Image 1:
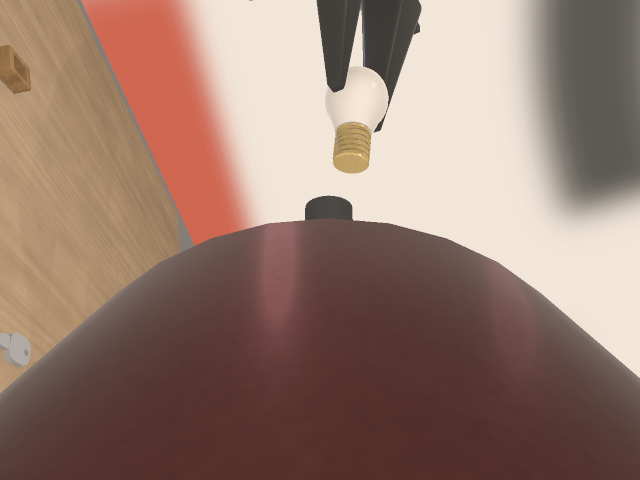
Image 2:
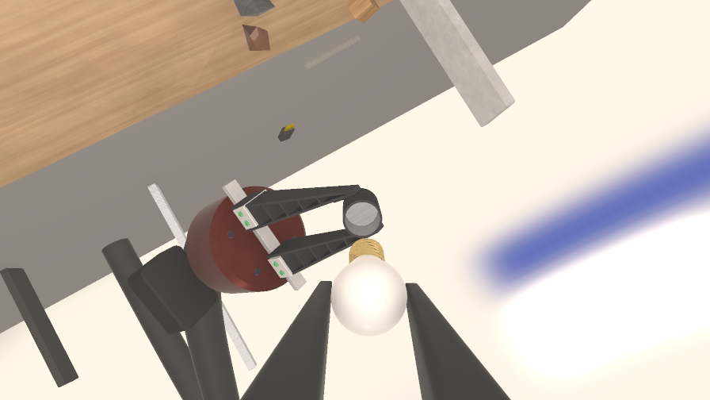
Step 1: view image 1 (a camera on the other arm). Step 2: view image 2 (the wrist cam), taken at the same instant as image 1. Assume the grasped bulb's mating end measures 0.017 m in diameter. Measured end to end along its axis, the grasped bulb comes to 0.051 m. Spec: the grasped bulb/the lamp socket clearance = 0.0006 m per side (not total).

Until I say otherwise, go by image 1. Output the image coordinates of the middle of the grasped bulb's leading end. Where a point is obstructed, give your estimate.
(350, 164)
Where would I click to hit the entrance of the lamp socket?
(328, 208)
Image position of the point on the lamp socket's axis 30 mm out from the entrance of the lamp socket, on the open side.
(328, 153)
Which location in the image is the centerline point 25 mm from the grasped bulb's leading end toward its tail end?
(354, 119)
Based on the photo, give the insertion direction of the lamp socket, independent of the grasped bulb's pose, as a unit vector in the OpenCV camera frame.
[0.00, 0.90, -0.44]
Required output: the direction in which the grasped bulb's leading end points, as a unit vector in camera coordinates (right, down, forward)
[-0.10, 0.93, -0.37]
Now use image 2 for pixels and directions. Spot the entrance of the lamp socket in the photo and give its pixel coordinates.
(362, 219)
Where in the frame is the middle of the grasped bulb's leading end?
(366, 253)
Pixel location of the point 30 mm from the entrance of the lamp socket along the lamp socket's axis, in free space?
(364, 238)
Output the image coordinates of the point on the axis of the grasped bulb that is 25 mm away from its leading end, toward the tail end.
(368, 281)
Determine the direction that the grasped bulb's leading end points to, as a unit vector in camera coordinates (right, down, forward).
[0.00, -0.37, 0.93]
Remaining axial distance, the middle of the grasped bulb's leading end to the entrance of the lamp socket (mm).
20.2 mm
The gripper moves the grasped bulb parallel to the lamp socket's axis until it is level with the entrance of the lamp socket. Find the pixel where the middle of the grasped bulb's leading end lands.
(364, 238)
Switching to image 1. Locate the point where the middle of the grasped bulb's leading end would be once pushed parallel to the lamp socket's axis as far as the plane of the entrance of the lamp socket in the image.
(351, 203)
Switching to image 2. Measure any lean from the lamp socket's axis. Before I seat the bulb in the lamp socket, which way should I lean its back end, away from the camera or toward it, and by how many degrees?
Toward the camera, by 7 degrees.
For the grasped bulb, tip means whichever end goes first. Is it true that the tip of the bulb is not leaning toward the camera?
No
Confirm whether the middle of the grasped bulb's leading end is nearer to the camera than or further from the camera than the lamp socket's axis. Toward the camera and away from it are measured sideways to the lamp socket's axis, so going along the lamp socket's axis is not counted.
Further
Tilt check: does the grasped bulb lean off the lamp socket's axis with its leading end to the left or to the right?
Right
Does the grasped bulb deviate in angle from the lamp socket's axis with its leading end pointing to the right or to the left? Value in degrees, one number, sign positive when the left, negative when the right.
-2
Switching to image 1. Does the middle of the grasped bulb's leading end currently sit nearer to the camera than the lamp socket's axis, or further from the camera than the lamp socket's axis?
Nearer
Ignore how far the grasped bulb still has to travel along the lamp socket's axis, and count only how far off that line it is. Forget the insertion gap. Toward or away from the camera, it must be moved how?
Away from the camera
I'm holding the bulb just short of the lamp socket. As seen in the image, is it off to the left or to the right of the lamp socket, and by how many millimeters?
To the right, 10.0 mm
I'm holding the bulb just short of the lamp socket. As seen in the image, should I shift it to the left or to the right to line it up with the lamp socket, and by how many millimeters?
To the left, 10.0 mm
